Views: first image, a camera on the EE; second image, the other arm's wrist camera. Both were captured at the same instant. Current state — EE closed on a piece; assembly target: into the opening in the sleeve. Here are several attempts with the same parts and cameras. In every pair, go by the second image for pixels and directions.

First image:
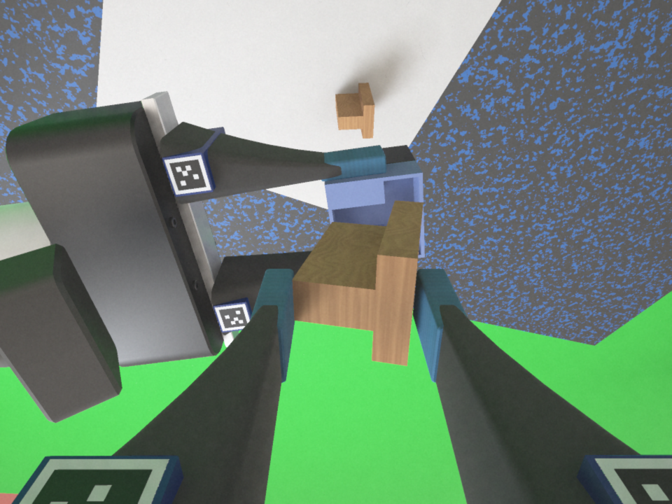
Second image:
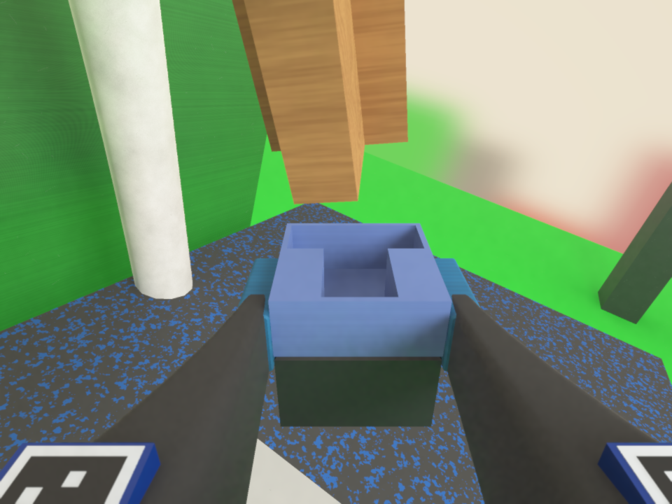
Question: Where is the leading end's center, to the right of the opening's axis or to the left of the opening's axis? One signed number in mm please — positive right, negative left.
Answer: -5.9
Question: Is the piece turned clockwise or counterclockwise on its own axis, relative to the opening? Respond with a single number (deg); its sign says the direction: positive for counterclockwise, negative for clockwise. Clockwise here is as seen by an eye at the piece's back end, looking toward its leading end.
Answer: -7.2
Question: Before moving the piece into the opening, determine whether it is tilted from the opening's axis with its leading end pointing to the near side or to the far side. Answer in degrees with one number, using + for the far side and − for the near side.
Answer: 12.4
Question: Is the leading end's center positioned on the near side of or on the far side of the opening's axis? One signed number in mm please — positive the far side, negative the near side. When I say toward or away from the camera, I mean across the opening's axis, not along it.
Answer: -3.3
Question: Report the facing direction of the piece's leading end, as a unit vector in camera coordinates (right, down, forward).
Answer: [0.14, 0.74, 0.66]

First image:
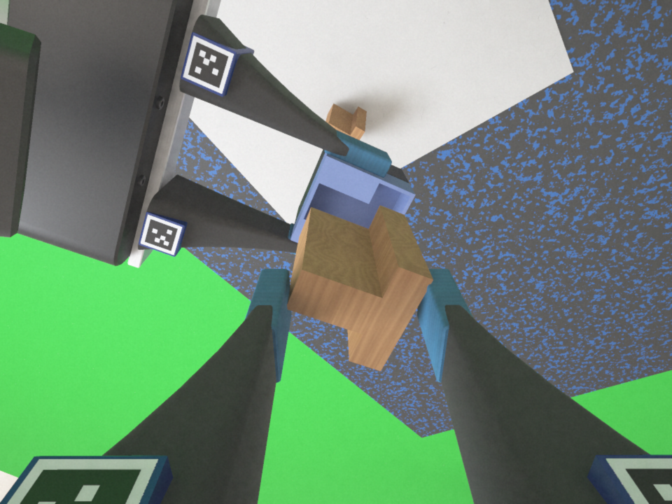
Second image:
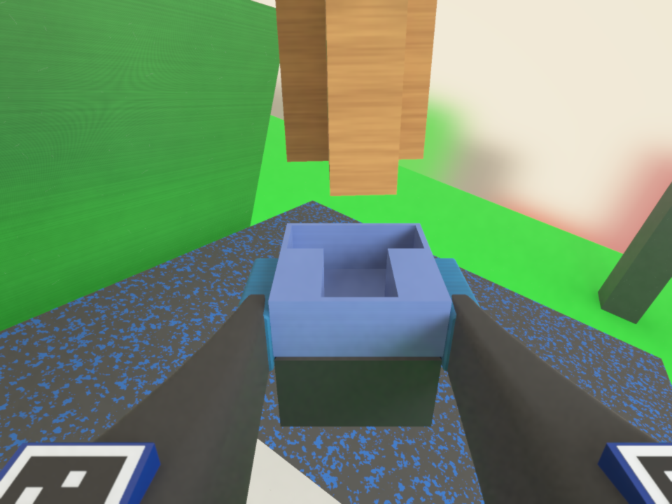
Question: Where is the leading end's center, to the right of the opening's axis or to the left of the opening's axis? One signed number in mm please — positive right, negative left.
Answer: -0.3
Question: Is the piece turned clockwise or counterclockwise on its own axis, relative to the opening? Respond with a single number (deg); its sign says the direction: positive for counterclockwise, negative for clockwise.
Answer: 1.6
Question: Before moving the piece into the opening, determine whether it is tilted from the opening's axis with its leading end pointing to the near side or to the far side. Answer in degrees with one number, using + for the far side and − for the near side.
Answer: 0.1
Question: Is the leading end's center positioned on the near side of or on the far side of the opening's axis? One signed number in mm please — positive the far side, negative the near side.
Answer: -3.6
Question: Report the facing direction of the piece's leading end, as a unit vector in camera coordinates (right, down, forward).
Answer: [0.01, 0.87, 0.49]

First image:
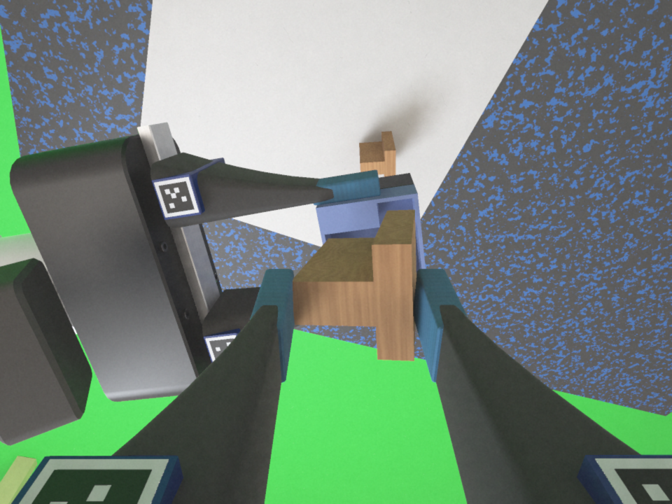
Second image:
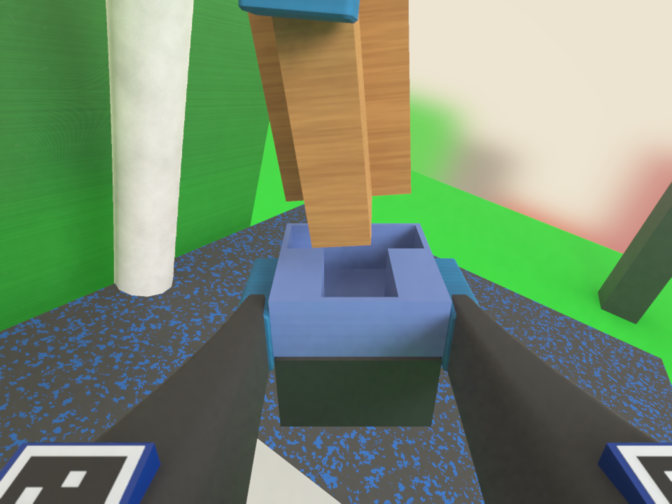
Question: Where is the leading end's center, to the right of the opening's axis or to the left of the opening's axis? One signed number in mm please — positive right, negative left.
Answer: -3.1
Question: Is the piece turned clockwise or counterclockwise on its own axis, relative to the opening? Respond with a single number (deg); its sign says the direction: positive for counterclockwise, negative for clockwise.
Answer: -4.8
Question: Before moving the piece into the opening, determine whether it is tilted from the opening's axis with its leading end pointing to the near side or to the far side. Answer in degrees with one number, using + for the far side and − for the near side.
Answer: 5.4
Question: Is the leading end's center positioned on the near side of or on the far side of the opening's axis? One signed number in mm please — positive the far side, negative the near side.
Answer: 0.0
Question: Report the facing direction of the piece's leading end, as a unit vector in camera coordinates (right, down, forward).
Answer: [0.11, 0.82, 0.56]

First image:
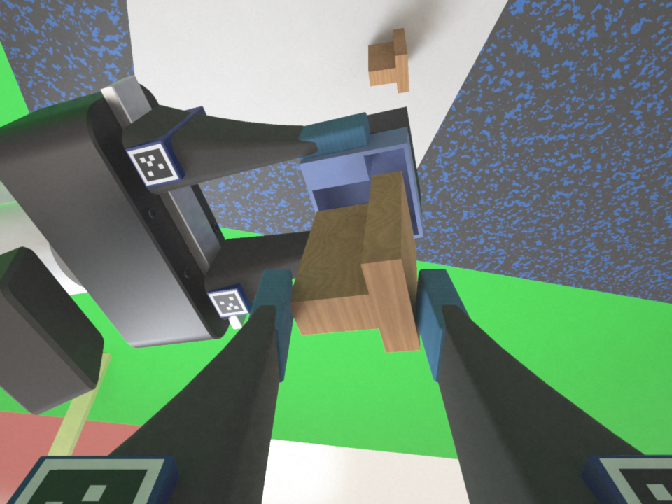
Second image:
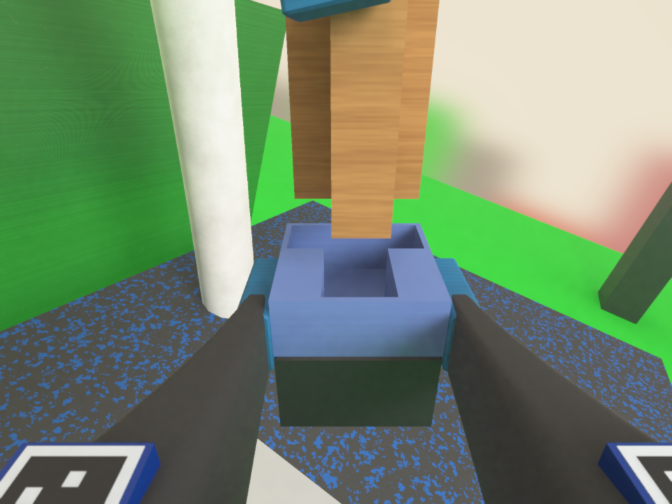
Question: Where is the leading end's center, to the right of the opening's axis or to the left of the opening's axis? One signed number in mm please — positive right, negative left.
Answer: 0.1
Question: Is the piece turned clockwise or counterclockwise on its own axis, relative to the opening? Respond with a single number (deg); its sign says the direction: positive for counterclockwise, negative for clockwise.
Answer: 0.0
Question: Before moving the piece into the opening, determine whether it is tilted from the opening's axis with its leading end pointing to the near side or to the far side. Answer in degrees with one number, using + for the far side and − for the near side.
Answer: -0.1
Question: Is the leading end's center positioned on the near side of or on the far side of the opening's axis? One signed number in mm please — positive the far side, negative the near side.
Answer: 1.3
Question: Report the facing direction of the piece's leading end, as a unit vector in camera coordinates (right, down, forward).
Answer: [0.00, 0.87, 0.49]

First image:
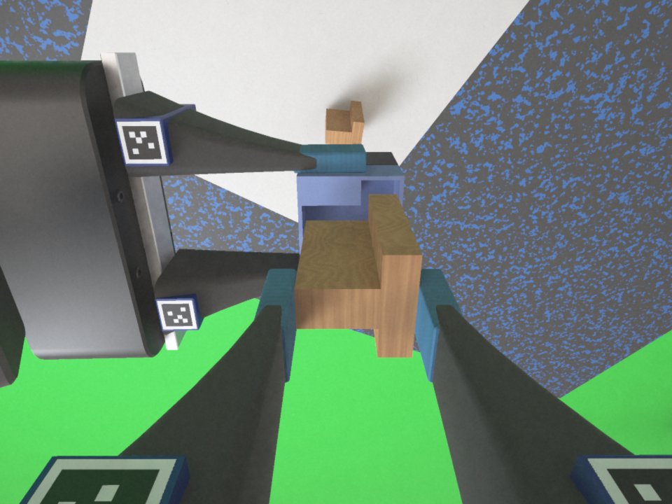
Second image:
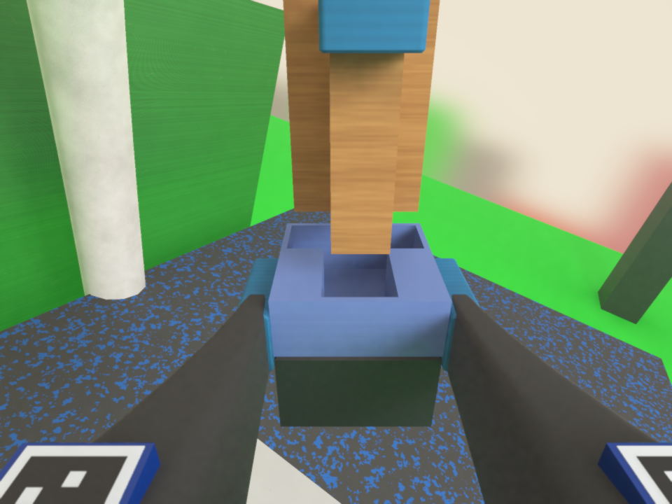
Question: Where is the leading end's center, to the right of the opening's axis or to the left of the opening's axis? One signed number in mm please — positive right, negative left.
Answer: 0.0
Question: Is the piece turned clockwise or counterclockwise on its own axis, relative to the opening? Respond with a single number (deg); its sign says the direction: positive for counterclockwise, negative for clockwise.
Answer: 0.0
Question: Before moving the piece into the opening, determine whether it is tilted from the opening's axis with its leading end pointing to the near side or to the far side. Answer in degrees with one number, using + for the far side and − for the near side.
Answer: 0.0
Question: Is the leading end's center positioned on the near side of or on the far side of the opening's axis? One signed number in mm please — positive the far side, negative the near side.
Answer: 0.0
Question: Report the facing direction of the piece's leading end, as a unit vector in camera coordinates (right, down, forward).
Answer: [0.00, 0.87, 0.49]

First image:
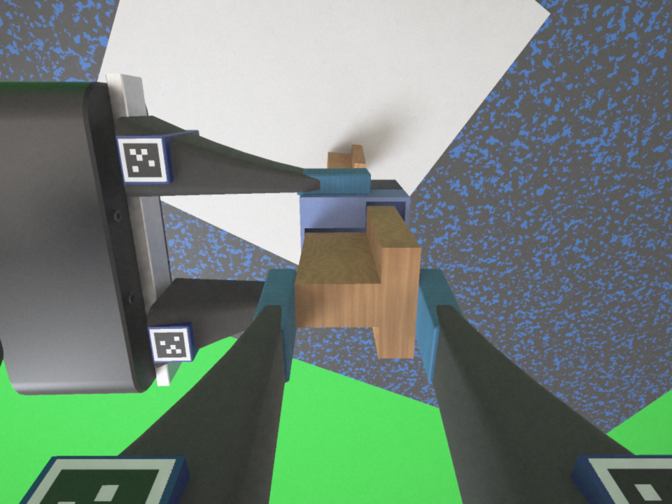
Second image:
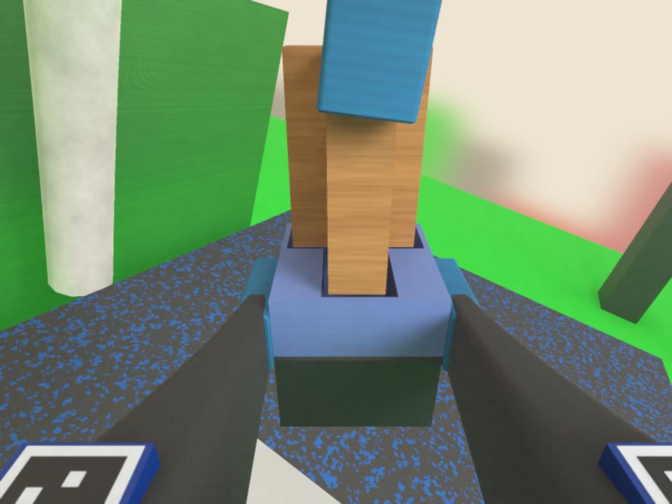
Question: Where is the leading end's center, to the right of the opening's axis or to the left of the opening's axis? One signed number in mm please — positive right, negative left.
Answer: -0.6
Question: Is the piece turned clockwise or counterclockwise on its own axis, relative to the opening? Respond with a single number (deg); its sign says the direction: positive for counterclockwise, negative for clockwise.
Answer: 0.0
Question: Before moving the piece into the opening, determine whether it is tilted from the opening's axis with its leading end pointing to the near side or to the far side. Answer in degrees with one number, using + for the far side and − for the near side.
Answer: -0.6
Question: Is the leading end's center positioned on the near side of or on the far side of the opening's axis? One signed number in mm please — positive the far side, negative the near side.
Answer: -2.1
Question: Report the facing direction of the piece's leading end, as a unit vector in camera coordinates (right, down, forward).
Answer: [0.00, 0.88, 0.48]
